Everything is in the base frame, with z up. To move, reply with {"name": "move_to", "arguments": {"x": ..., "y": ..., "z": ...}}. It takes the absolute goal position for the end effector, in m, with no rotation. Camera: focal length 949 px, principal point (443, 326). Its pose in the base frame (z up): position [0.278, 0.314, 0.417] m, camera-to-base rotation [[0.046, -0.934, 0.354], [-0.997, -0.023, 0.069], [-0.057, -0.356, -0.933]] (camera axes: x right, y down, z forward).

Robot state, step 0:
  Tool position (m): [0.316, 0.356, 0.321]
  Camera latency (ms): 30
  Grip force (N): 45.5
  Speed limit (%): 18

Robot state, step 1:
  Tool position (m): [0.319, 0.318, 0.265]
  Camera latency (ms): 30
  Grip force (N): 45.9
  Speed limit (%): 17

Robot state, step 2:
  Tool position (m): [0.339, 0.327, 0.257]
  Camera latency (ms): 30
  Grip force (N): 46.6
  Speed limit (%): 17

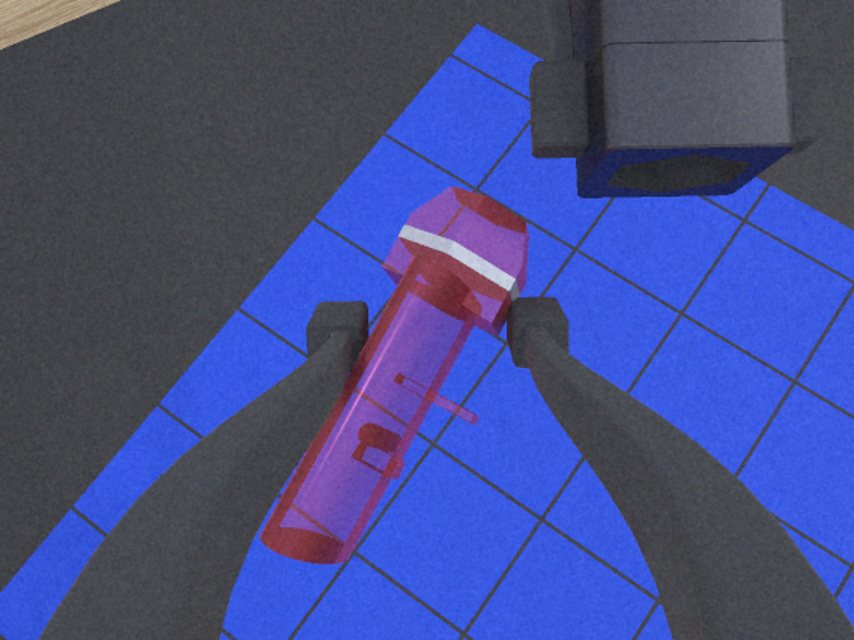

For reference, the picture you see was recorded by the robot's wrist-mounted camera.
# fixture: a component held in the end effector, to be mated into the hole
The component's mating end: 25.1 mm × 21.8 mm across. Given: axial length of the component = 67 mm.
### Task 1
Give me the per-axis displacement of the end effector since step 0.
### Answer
[0.023, -0.029, -0.064]
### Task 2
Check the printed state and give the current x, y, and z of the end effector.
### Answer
[0.339, 0.327, 0.257]
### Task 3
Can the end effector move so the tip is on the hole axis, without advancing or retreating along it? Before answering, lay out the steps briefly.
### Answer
Now at [0.339, 0.327, 0.257]
Move by [0.000, -0.032, 0.005]
x: 0.339 + 0.000 = 0.339
y: 0.327 - 0.032 = 0.295
z: 0.257 + 0.005 = 0.262
So: {"name": "move_to", "arguments": {"x": 0.339, "y": 0.295, "z": 0.262}}
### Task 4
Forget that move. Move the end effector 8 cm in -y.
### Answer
{"name": "move_to", "arguments": {"x": 0.339, "y": 0.247, "z": 0.257}}
